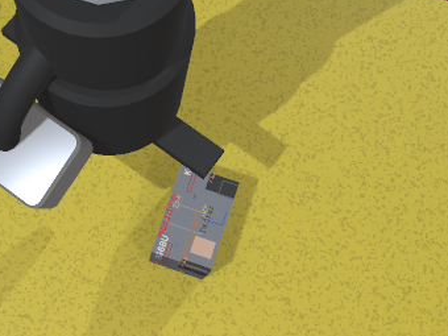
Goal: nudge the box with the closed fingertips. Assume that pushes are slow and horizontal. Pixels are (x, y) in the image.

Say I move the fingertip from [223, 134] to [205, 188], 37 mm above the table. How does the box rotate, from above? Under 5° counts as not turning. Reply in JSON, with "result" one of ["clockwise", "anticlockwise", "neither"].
{"result": "neither"}
